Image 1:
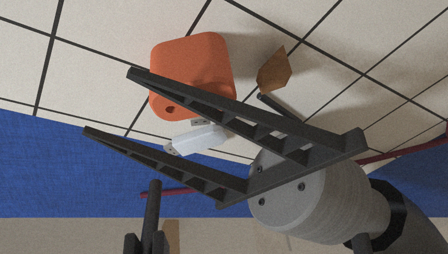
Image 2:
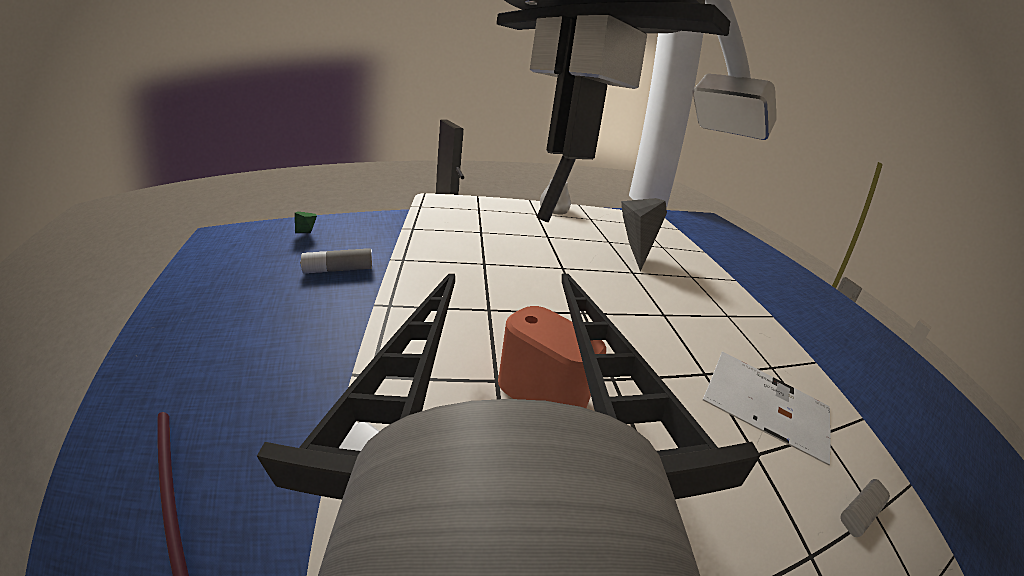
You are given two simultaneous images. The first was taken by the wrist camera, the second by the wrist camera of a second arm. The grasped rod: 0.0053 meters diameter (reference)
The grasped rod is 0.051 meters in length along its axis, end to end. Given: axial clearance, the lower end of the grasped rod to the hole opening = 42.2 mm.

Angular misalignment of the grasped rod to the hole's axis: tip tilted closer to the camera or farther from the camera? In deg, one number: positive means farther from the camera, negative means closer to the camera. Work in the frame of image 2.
-16
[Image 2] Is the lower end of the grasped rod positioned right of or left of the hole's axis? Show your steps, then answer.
Tip at [542, 220], hole at [531, 319]
Gap along the axis ≈ 42.2 mm
Pushed straight in, it lands at [527, 310]
Its miss has a component of 5.6 px left
Scale that way ≈ 2.31 px/mm
Offset = 5.6 / 2.31 = 2.4 mm
=> left
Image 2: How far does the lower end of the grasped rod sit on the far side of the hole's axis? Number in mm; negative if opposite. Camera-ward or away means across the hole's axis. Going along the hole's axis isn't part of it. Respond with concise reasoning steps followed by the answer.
Image 2: tip at [542, 220], hole at [531, 319]
Image 1: tip at [156, 183], hole at [171, 109]
Let g be the gap along the axis, d the offset away from image 2's camera, and s the offset to the right in image 2
s ≈ -2.4 mm
In image 2 it looks 38.6 mm out along the axis: 0.82 g + 0.57 d + 0.01 s = 38.6
In image 1 it looks 30.4 mm out along the axis: 0.76 g - 0.42 d - 0.5 s = 30.4
Solving: g = 42.3 mm, d = 7.0 mm
=> 7.0
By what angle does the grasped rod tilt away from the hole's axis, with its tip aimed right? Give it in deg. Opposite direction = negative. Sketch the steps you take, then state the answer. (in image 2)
Tip at [542, 220]
20 mm back along its center line: [562, 173]
If it were straight, that would be at [550, 170]
The difference has a component of 12.6 px right
At about 2.65 px/mm, that's 12.6 / 2.65 = 4.8 mm
Its tail end leans asin(4.8 / 20) = 14° that way, so its tip points left
=> -14
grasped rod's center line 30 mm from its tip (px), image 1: [147, 245]
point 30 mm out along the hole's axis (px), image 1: [172, 160]
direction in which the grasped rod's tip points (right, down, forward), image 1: [-0.10, -0.53, 0.84]
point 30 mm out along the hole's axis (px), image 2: [542, 256]
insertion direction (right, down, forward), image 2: [-0.12, 0.86, 0.50]
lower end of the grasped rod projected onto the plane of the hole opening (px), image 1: [157, 106]
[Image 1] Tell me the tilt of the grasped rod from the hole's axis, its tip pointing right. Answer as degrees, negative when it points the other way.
4
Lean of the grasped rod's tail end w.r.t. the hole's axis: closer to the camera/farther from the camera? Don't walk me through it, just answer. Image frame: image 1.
closer
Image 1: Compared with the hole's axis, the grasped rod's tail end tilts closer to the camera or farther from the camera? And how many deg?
closer, 21°
